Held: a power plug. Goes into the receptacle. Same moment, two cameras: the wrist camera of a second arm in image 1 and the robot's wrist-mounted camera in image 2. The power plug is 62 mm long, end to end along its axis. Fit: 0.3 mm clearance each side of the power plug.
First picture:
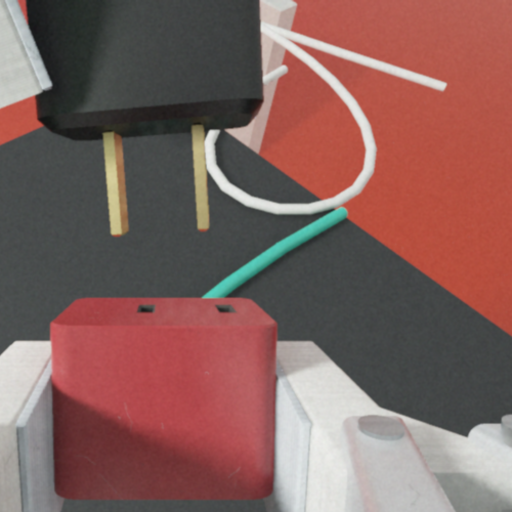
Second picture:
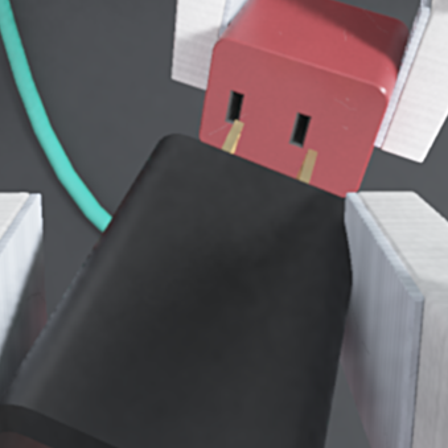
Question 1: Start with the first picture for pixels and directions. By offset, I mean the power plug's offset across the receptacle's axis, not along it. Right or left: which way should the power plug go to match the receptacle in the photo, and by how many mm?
Right, 4 mm
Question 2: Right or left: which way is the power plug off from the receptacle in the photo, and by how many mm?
Left, 4 mm
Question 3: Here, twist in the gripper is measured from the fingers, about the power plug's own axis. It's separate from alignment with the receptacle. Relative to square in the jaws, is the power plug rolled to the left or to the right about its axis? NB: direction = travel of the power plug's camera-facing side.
Left
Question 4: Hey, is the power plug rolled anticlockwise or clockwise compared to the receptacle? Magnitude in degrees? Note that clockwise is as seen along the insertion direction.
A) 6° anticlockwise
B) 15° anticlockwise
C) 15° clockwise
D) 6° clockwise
D
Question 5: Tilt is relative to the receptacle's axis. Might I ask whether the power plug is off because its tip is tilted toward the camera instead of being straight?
No
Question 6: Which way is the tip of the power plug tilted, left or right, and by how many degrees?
Right, 4 degrees
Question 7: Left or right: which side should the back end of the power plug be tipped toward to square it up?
Right
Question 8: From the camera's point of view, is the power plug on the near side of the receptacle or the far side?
The near side.
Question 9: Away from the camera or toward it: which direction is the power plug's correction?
Away from the camera.
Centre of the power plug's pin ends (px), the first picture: (161, 232)
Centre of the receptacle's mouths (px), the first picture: (185, 308)
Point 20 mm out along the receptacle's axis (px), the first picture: (186, 182)
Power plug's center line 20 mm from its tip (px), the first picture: (152, 95)
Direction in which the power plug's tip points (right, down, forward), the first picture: [0.07, 0.99, 0.14]
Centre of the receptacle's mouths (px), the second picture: (266, 119)
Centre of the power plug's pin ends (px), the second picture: (271, 149)
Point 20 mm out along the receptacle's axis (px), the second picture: (230, 187)
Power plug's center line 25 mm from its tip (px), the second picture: (231, 253)
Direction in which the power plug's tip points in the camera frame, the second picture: [0.30, -0.53, 0.79]
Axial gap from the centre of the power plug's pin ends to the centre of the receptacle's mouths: 12 mm
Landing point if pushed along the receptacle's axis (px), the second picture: (291, 109)
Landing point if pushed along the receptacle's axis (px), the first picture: (161, 312)
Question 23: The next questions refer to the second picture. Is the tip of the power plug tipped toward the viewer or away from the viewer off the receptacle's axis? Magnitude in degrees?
3° away
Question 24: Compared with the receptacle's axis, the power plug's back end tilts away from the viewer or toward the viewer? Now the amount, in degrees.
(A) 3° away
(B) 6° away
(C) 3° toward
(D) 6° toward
C
